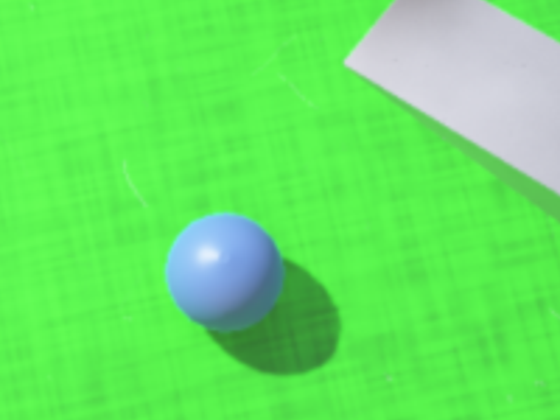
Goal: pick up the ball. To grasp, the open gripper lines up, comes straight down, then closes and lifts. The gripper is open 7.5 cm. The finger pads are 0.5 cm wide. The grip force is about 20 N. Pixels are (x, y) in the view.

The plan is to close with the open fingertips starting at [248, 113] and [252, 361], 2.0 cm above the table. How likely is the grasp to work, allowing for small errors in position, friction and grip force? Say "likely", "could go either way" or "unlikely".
could go either way
